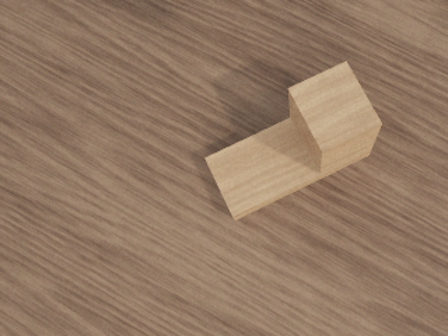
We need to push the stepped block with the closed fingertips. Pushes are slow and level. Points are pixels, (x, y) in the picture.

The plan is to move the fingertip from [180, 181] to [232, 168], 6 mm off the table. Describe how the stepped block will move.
It slides along with almost no turn.
